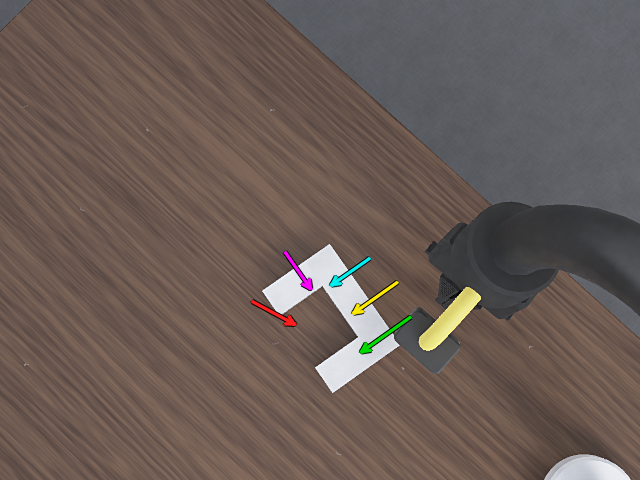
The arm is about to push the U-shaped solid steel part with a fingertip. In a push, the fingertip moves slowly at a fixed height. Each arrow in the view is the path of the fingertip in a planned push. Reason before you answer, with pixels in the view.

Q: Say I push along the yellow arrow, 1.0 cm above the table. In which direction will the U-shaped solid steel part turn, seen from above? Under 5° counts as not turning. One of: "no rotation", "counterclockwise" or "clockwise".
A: Center of mass: (336, 313)
Path: (397, 282) to (353, 312)
Looking along the push, its line passes 0.9 cm left of the center of mass.
Pushing on the left turns it clockwise.
Answer: clockwise
